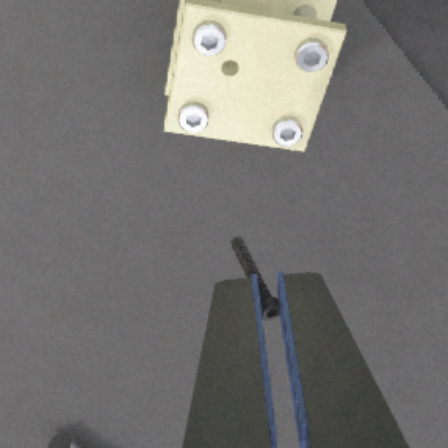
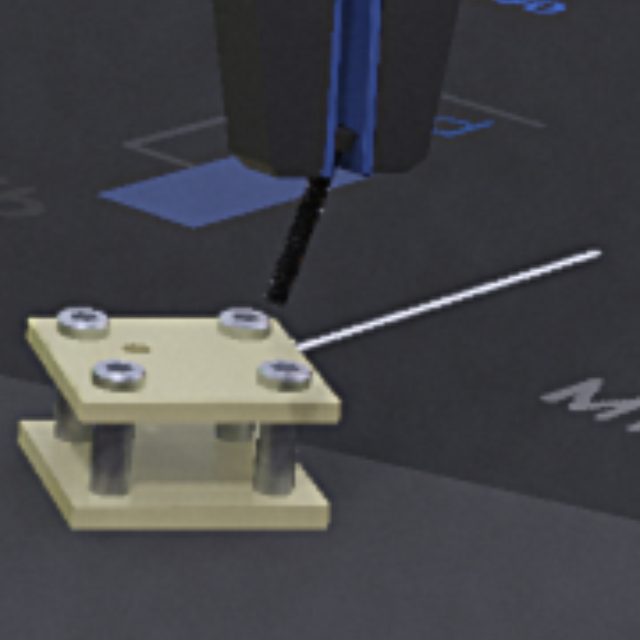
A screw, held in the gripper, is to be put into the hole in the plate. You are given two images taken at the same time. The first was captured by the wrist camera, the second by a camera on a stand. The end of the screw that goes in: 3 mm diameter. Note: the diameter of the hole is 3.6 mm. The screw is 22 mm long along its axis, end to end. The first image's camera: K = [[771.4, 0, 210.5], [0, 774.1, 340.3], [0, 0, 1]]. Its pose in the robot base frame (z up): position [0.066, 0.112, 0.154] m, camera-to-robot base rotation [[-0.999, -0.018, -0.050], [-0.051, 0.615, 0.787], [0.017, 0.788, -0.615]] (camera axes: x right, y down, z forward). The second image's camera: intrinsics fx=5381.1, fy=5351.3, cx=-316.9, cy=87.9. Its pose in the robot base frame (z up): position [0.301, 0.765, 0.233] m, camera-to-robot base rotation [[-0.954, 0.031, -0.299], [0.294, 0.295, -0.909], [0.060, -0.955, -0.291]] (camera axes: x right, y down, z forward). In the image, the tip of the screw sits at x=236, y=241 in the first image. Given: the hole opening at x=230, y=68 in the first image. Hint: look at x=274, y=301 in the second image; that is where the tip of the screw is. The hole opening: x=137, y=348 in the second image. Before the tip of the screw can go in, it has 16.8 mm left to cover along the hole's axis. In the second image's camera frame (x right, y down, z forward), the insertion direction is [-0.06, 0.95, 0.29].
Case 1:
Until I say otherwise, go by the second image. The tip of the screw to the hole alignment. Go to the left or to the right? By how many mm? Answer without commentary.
Left, 16 mm
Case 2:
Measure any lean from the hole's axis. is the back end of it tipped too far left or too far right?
right
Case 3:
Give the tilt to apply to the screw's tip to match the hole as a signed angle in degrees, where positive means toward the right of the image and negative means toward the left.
+14.7°
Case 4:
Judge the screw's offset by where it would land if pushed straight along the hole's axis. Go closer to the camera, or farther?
Farther.
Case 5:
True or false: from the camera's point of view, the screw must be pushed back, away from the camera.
True
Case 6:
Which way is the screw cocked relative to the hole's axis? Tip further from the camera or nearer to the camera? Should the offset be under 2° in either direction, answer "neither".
Nearer
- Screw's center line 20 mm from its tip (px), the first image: x=269, y=306
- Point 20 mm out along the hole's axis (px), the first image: x=233, y=130
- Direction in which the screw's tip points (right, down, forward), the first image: [-0.31, -0.74, 0.60]
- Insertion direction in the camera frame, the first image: [-0.02, -0.79, 0.62]
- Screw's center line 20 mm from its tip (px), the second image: x=334, y=141
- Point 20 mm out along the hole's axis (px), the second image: x=151, y=192
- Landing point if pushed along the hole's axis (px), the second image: x=261, y=438
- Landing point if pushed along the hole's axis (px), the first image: x=233, y=189
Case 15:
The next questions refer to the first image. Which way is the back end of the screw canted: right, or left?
It's canted right.
